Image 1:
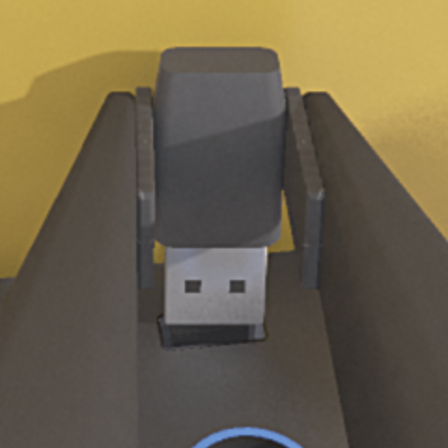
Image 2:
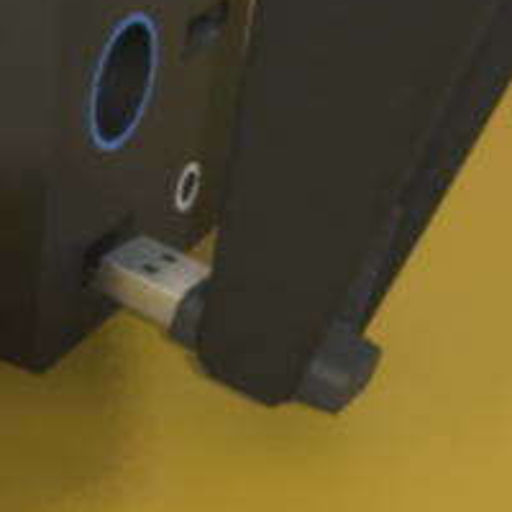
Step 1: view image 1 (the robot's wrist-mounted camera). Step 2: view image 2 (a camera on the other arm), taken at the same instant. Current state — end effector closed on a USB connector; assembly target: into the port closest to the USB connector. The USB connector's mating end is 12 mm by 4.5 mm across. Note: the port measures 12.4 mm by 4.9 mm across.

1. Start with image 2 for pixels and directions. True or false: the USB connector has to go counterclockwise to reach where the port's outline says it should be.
True.
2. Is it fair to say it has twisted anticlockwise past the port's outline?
No
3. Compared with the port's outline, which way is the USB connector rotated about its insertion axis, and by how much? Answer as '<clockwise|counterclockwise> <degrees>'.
clockwise 7.8
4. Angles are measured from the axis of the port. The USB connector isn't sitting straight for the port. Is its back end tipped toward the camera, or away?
Away
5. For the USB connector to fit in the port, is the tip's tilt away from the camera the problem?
No
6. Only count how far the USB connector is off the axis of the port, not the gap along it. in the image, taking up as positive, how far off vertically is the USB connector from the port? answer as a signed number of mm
-1.0 mm
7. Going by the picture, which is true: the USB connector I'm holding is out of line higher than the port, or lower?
lower
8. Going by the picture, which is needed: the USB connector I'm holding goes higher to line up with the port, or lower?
higher
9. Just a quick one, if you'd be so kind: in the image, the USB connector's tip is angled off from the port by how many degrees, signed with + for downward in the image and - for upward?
-7.9°
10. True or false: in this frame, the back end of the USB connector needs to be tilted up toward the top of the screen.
True
